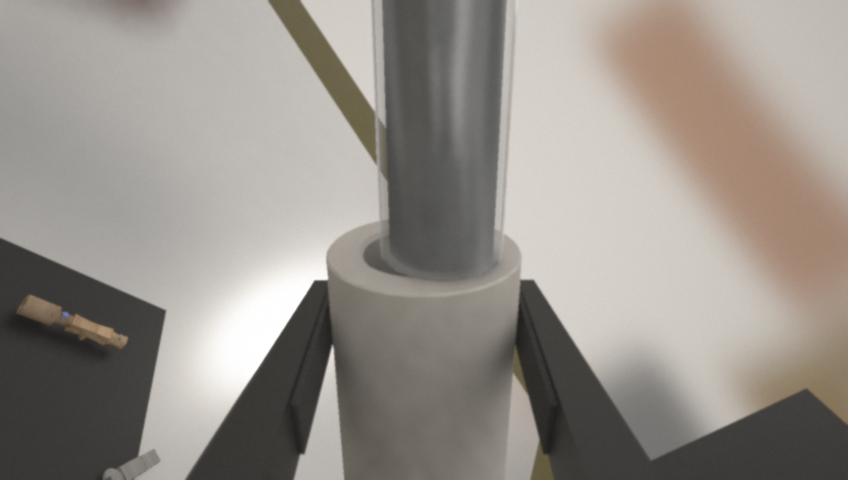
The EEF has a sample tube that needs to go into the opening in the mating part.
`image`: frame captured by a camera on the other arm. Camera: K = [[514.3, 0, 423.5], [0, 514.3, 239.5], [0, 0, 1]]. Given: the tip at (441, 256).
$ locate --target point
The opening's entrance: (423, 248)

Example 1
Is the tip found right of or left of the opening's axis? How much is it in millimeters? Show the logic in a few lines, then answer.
Tip at (441, 256), opening at (423, 248)
Gap along the axis ≈ 0.1 mm
Pushed straight in, it lands at (441, 256)
Its miss has a component of 17.3 px right
Scale that way ≈ 5.02 px/mm
Offset = 17.3 / 5.02 = 3.4 mm
=> 3.4 mm right
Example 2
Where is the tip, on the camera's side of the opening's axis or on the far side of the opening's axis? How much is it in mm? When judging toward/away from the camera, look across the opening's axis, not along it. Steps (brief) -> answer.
Tip at (441, 256), opening at (423, 248)
Gap along the axis ≈ 0.1 mm
Pushed straight in, it lands at (441, 256)
Its miss has a component of 8.3 px towards the camera
Scale that way ≈ 2.04 px/mm
Offset = 8.3 / 2.04 = 4.1 mm
=> 4.1 mm to the camera's side
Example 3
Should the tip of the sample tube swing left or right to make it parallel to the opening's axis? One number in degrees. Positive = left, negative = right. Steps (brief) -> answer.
Tip at (441, 256)
30 mm back along its center line: (443, 98)
If it were straight, that would be at (443, 98)
The difference has a component of 0.0 px right
At about 5.78 px/mm, that's 0.0 / 5.78 = 0.0 mm
Its back end leans asin(0.0 / 30) = 0° that way
=> 0
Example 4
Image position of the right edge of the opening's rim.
(484, 248)
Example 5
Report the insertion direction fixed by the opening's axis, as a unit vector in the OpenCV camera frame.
[0.00, 0.92, 0.38]
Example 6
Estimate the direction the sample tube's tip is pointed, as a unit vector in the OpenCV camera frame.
[0.00, 0.92, 0.38]
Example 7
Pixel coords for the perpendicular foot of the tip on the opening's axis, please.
(423, 247)
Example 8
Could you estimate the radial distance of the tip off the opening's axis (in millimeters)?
5.3
